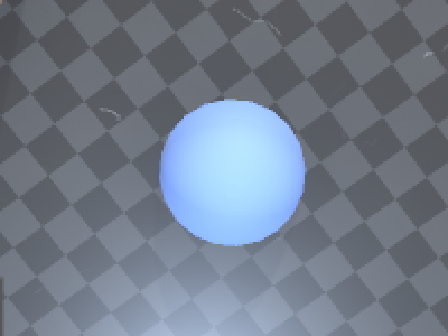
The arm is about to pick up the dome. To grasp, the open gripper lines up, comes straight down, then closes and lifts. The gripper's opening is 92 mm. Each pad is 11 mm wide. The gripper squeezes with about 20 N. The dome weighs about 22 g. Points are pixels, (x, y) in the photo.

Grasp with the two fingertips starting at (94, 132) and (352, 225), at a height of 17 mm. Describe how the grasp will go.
It slips out of the fingers as they lift.
